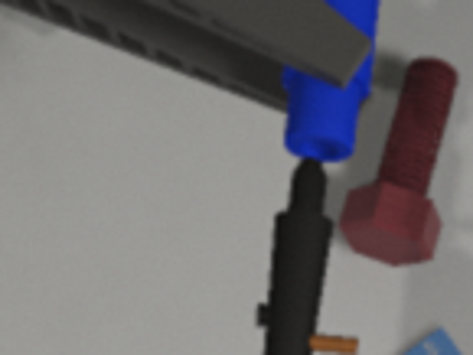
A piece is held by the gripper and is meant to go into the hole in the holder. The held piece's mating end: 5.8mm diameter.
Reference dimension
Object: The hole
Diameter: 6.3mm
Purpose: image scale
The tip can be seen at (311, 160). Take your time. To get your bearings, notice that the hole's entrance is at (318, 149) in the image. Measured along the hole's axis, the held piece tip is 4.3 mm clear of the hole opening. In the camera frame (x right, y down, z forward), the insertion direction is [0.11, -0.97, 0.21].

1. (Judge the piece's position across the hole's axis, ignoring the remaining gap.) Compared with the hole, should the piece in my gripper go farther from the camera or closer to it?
It should go farther from the camera.

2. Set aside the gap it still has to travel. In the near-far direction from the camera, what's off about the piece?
It's too near the camera.

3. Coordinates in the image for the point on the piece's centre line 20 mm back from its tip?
(297, 278)

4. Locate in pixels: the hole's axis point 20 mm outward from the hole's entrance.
(304, 263)

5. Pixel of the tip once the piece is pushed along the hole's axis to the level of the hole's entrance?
(314, 136)
